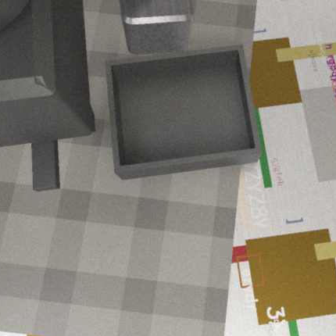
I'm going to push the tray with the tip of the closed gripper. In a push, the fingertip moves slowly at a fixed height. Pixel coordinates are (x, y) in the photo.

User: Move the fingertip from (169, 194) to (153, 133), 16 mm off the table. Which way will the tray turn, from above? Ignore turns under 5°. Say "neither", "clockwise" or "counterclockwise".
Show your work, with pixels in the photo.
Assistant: In the photo, it goes mostly up.
The center of mass is at (182, 114).
The push's line passes left of the center of mass.
Pushing up, left of the center of mass, turns it clockwise.
Answer: clockwise
